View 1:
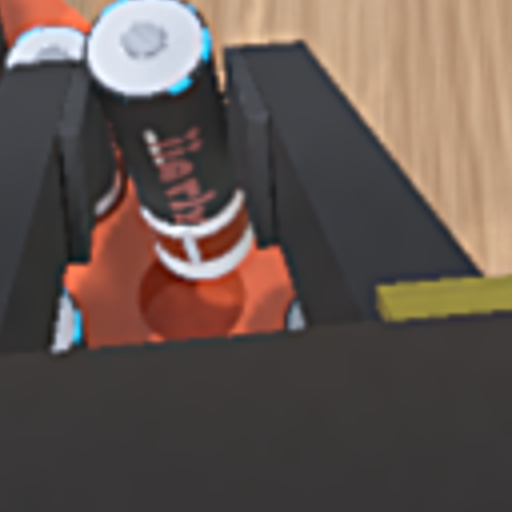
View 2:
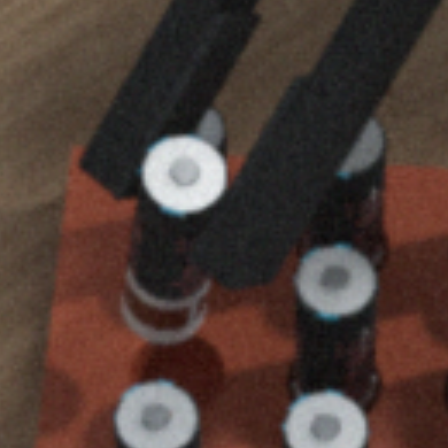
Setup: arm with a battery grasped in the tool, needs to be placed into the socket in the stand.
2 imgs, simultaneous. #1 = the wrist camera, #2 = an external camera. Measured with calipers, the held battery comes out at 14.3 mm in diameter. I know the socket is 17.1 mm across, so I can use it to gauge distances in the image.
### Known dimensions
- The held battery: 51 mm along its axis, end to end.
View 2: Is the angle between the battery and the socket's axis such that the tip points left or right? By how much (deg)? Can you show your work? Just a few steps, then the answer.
Tip at (163, 306)
50 mm back along its center line: (184, 173)
If it were straight, that would be at (154, 153)
The difference has a component of 29.5 px right
At about 6.24 px/mm, that's 29.5 / 6.24 = 4.7 mm
Its rear end leans asin(4.7 / 50) = 5° that way, so its tip points left
Final answer: Left, 5°
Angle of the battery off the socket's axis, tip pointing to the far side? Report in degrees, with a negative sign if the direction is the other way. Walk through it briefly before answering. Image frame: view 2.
If it were straight, the battery would be seen about 29° from end-on
It's seen about 25° from end-on
Its rear end leans 29 - 25 = 4° to the near side, so its tip points to the far side
Final answer: 4
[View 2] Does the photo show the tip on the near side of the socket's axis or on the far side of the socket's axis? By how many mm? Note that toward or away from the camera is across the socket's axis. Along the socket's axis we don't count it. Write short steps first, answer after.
View 2: tip at (163, 306), socket at (177, 374)
View 1: tip at (204, 232), socket at (191, 295)
Let g be the gap along the axis, d the offset away from view 2's camera, and s the offset to the right in view 2
s ≈ -1.7 mm
In view 2 it looks 11.6 mm out along the axis: 0.47 g + 0.88 d = 11.6
In view 1 it looks 8.7 mm out along the axis: 0.39 g - 0.6 d - 0.69 s = 8.7
Solving: g = 21.7 mm, d = 1.6 mm
Final answer: Far side, 1.6 mm
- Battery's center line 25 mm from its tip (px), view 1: (178, 150)
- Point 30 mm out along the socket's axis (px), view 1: (187, 207)
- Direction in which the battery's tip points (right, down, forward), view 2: [-0.10, 0.53, 0.84]
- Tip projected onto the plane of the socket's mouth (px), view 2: (167, 366)
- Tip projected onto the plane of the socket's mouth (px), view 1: (206, 293)
